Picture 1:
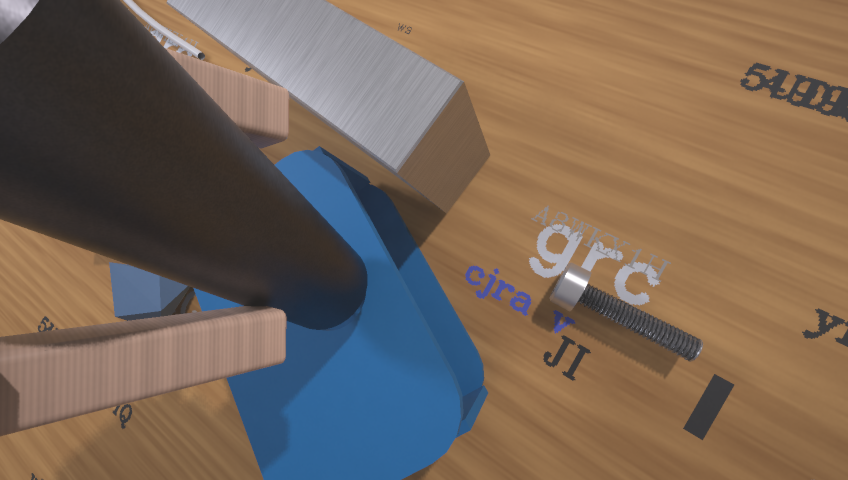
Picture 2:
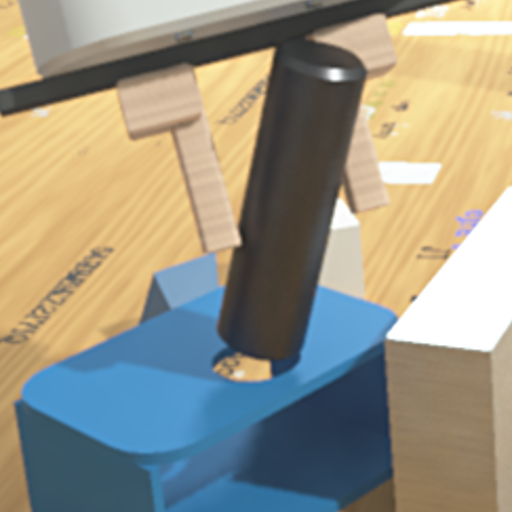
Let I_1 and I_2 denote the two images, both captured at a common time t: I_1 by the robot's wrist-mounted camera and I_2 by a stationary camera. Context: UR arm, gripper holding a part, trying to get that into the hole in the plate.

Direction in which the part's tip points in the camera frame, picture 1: [0.16, 0.38, 0.91]
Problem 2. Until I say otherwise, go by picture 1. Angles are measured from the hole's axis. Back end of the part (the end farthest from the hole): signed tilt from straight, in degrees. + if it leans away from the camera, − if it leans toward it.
-8°
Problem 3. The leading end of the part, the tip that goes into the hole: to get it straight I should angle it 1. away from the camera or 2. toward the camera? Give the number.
2
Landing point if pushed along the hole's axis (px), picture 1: [340, 286]
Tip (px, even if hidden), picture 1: [327, 286]
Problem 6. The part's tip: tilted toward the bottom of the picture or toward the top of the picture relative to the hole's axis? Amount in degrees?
Down, 15 degrees
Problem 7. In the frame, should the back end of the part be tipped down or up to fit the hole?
down
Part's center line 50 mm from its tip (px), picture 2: [295, 177]
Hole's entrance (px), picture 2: [256, 359]
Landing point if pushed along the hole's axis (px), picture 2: [261, 365]
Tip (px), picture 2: [259, 341]
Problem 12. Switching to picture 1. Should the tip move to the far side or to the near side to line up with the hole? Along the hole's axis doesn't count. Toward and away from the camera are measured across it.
Far side
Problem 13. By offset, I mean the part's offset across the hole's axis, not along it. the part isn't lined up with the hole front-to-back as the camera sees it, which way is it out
forward, toward the camera
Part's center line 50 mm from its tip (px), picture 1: [203, 204]
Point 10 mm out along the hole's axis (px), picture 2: [253, 326]
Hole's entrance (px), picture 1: [328, 288]
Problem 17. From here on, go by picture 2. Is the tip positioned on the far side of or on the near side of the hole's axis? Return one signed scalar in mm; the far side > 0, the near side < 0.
-4
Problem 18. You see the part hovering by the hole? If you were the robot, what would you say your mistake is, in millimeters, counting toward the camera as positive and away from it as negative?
+4 mm
